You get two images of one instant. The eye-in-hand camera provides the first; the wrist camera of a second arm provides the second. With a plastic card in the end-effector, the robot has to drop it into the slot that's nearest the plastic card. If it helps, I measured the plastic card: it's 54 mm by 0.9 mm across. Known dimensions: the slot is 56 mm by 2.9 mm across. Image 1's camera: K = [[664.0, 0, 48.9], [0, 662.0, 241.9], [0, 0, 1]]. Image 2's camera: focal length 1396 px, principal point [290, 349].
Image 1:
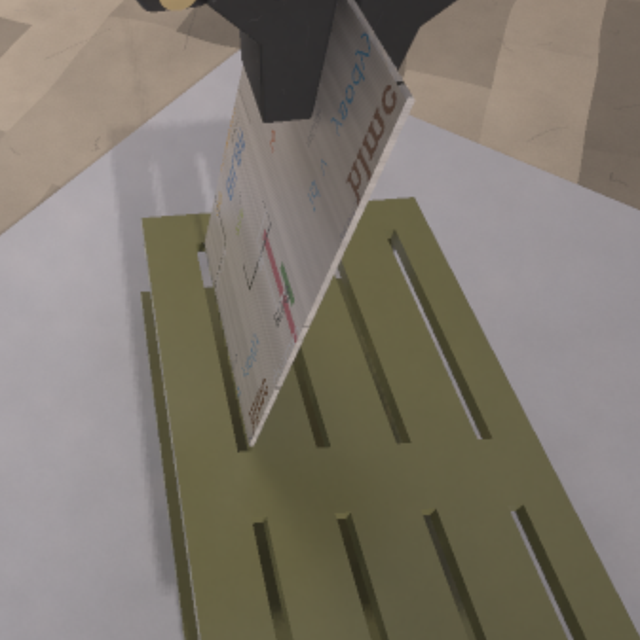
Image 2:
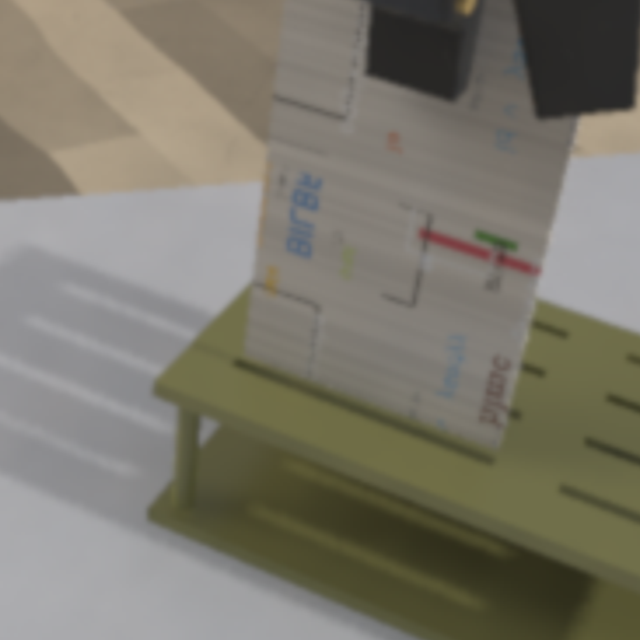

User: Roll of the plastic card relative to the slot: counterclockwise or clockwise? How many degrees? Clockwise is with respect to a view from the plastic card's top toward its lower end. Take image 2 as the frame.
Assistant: 0 degrees
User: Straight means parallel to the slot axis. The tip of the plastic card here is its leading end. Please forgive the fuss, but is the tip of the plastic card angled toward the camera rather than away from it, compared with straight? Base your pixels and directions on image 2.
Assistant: Yes
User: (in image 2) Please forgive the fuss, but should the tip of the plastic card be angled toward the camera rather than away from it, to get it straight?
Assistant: No
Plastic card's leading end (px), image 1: [226, 333]
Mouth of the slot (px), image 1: [220, 335]
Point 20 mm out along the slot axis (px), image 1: [229, 284]
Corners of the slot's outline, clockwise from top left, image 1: [195, 243], [206, 242], [252, 451], [237, 452]
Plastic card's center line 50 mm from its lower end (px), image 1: [274, 173]
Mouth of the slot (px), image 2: [359, 410]
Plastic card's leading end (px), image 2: [367, 400]
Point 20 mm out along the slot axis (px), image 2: [373, 328]
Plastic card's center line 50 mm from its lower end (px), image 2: [408, 170]
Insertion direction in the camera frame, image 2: [-0.10, 0.79, 0.61]
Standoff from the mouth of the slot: 2 mm
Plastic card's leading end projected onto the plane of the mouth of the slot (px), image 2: [365, 409]
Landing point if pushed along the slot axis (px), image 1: [225, 338]
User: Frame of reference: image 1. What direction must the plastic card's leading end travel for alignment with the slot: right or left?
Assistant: Left
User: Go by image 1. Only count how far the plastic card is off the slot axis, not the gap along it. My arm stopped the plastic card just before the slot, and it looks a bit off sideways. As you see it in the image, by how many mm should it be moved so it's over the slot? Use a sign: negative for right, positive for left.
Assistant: +1 mm
